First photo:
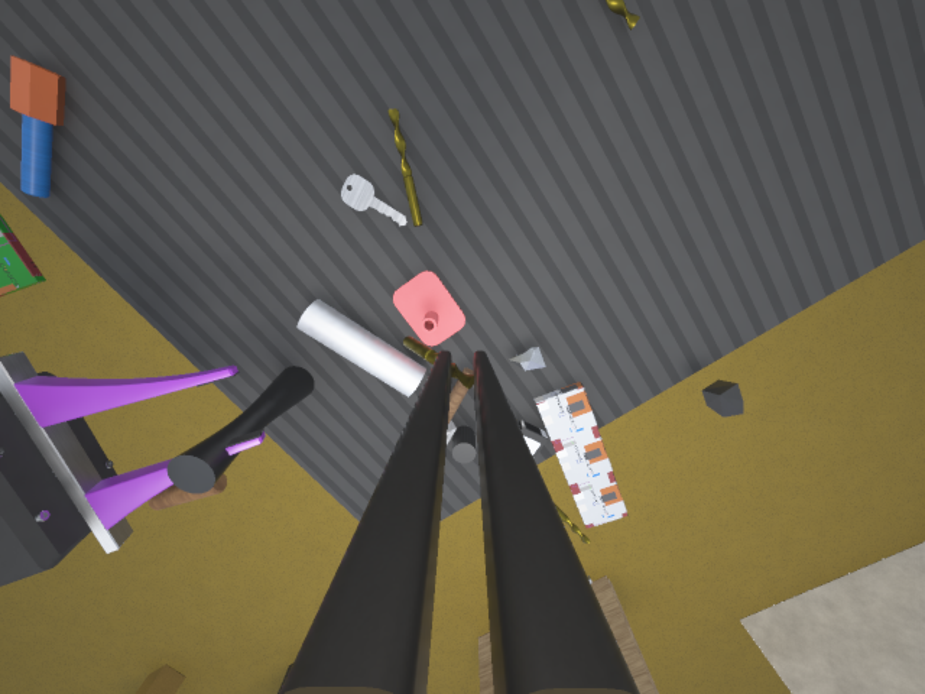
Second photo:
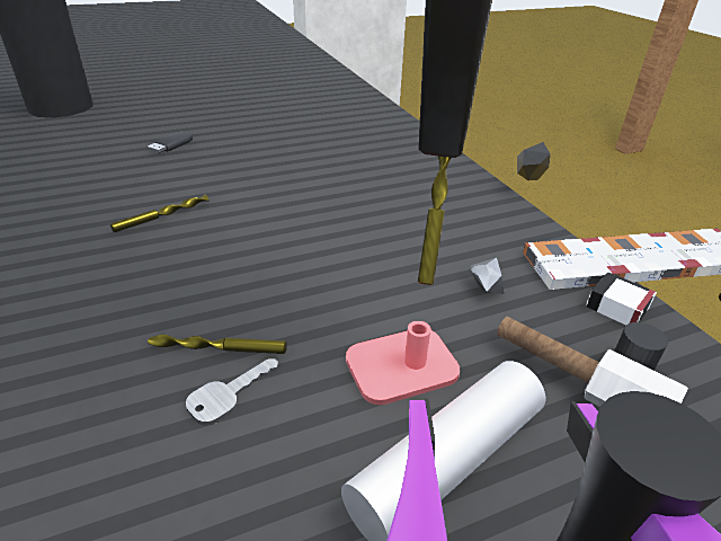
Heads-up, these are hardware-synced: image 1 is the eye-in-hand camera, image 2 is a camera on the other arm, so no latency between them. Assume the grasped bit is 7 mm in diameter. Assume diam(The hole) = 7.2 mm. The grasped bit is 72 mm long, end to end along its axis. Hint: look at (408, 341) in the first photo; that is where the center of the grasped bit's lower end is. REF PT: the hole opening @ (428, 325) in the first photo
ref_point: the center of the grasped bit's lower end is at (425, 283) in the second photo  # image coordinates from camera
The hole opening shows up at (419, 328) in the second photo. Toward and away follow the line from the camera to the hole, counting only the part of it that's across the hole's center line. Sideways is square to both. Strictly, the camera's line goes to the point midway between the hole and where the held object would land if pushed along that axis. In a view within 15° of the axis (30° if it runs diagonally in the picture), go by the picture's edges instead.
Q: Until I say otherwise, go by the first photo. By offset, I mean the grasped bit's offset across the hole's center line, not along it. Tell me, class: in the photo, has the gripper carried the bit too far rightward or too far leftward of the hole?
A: It has carried it too far leftward.
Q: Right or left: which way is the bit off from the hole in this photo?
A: It's off to the left.
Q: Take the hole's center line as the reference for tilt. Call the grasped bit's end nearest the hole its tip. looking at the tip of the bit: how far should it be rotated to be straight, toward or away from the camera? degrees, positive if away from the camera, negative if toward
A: -15°
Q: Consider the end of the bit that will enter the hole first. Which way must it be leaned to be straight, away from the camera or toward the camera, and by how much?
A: Toward the camera, 15°
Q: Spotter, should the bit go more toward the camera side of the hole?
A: Yes
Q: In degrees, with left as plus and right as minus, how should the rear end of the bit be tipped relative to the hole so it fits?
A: +28°
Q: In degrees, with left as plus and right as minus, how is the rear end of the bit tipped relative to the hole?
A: -28°
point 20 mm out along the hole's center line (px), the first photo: (425, 333)
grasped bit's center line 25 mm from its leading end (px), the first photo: (425, 352)
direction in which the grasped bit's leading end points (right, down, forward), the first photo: [-0.52, -0.26, 0.81]
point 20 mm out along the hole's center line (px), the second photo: (423, 296)
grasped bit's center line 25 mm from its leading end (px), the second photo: (434, 226)
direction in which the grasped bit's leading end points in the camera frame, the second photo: [-0.14, 0.99, 0.09]
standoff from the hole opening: 35 mm
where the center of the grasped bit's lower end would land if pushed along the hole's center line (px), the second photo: (418, 342)
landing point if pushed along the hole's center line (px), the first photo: (415, 326)
